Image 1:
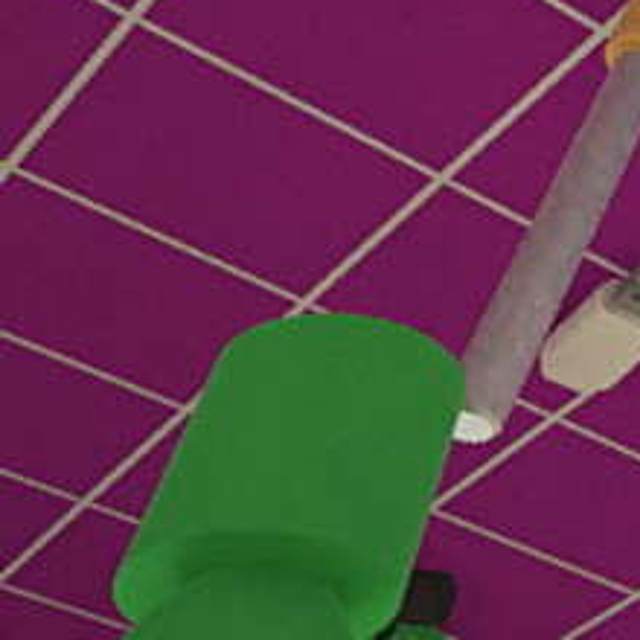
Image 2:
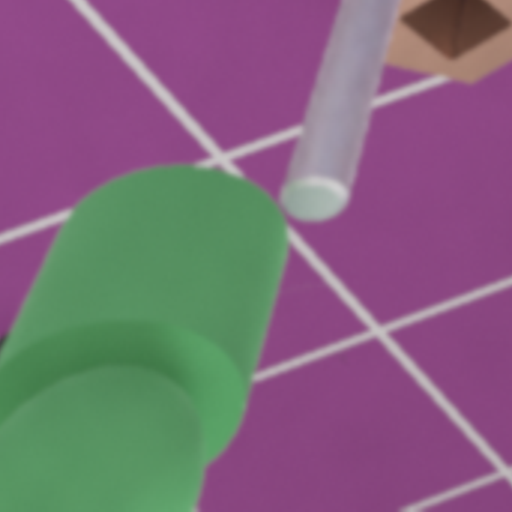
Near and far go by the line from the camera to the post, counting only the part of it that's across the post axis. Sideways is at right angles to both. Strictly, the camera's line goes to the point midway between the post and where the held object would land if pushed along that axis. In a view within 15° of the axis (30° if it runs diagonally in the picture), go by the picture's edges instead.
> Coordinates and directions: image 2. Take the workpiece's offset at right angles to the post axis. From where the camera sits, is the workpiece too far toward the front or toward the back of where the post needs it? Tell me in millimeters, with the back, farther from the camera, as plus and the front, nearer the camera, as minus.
+5.2 mm
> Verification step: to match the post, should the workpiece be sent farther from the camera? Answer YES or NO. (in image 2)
NO
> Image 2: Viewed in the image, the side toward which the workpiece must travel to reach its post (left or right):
Right
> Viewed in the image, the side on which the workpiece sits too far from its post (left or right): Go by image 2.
Left
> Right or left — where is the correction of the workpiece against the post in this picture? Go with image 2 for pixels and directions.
Right
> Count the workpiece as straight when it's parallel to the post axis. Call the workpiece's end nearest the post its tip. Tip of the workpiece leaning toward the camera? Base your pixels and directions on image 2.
No
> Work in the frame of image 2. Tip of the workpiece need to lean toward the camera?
Yes
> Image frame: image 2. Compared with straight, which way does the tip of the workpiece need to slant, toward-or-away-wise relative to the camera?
Toward the camera
